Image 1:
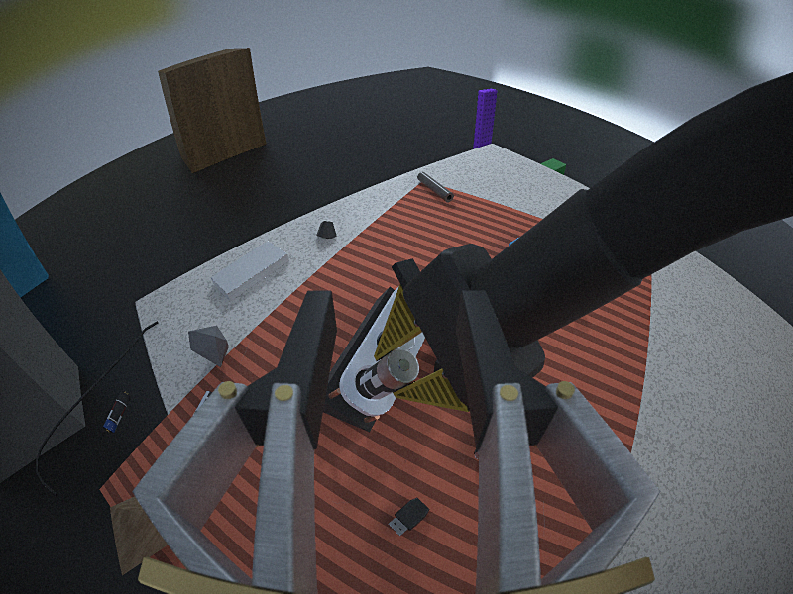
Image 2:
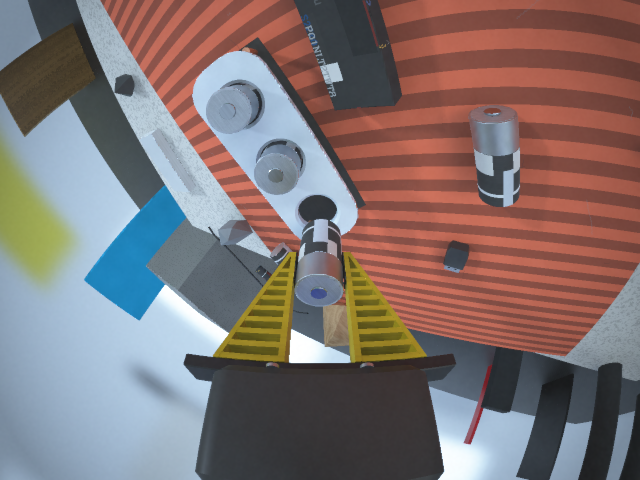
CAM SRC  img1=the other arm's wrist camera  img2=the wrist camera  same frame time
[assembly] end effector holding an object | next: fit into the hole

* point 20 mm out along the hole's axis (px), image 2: [317, 230]
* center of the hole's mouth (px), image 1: [371, 383]
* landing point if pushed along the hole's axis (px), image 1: [366, 388]
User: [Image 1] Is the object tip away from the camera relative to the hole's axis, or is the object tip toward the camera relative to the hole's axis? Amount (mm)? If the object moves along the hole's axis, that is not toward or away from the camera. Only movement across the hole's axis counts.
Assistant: 7.0 mm toward
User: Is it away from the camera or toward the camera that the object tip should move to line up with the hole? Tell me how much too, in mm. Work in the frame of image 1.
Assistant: 7.0 mm away
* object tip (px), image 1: [374, 384]
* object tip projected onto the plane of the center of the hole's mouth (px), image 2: [321, 222]
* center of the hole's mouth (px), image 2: [317, 213]
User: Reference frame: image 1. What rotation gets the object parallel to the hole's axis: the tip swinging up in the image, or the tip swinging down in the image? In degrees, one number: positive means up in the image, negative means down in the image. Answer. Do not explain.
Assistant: 2
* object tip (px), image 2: [321, 235]
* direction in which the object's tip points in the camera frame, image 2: [0.03, -0.63, 0.78]
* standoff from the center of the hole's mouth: 15.9 mm
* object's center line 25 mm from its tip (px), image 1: [387, 375]
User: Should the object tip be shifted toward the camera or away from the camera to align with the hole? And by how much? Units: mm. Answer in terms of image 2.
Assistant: 6.8 mm toward
